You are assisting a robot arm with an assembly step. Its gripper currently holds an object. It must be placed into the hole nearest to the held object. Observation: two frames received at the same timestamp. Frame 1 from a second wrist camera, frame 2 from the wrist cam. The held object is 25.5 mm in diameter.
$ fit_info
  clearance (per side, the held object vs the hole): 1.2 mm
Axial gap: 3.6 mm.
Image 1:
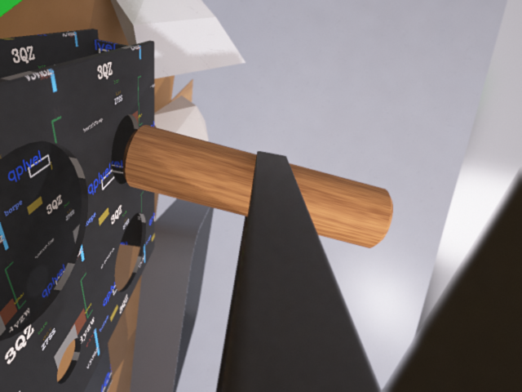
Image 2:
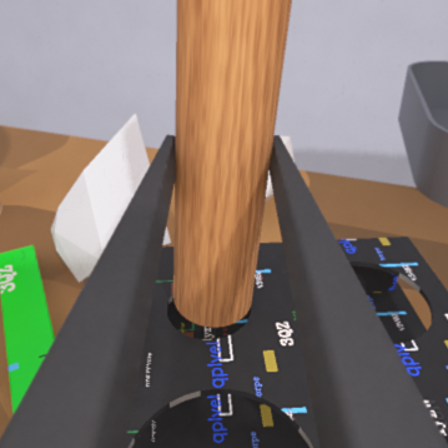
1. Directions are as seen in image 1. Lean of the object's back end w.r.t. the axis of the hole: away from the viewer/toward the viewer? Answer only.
toward
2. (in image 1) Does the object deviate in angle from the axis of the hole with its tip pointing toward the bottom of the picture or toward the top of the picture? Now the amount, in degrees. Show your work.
Tip at (135, 155)
50 mm back along its center line: (255, 186)
If it were straight, that would be at (257, 176)
The difference has a component of 10.1 px toward the bottom of the picture
At about 2.43 px/mm, that's 10.1 / 2.43 = 4.2 mm
Its back end leans asin(4.2 / 50) = 5° that way, so its tip points toward the top of the picture
Answer: up, 5 deg
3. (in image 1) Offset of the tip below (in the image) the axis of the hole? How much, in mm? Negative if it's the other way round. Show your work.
Tip at (135, 155), hole at (127, 149)
Gap along the axis ≈ 3.6 mm
Pushed straight in, it lands at (126, 153)
Its miss has a component of 3.6 px toward the bottom of the picture
Scale that way ≈ 2.5 px/mm
Offset = 3.6 / 2.5 = 1.4 mm
Answer: 1.4
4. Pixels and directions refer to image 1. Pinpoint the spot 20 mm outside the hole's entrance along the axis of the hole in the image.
(176, 158)
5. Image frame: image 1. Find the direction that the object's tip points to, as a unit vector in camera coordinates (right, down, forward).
[-0.97, -0.25, -0.04]
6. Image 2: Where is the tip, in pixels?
(212, 299)
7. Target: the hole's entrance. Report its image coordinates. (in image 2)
(208, 306)
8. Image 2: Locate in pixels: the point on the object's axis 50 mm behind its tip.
(221, 169)
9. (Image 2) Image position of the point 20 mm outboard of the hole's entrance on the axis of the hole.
(208, 258)
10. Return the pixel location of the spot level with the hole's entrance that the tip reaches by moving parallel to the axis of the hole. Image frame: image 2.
(212, 308)
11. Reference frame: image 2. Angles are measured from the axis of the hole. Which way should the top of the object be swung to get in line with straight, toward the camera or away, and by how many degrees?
Away from the camera, 4°
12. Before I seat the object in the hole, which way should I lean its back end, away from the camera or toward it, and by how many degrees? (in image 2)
Away from the camera, by 4 degrees.
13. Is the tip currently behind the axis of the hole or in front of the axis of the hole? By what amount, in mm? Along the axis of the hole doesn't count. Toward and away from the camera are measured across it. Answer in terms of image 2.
in front, 0.7 mm
